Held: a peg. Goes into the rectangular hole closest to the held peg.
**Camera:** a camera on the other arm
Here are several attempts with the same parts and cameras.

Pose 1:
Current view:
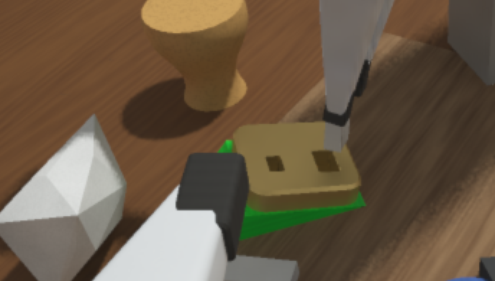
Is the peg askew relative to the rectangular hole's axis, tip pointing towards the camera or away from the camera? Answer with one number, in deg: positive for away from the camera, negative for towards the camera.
-7

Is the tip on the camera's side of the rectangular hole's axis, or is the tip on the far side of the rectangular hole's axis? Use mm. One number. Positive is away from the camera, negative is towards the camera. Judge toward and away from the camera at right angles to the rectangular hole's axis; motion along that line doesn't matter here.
3.8

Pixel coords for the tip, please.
[335, 143]

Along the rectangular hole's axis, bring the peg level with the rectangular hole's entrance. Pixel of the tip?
[333, 156]

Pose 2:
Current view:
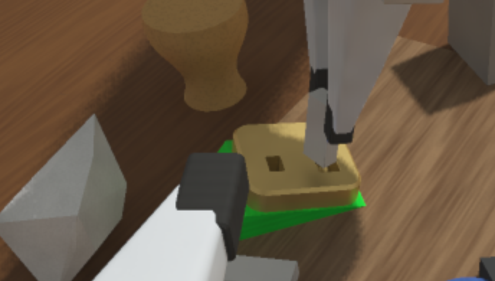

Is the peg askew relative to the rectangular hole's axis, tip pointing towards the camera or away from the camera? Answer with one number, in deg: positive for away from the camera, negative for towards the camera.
1

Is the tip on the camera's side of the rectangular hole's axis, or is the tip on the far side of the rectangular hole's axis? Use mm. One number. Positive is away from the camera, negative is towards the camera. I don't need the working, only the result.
-6.7

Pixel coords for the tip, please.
[319, 157]

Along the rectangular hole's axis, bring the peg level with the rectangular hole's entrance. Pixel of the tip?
[317, 169]
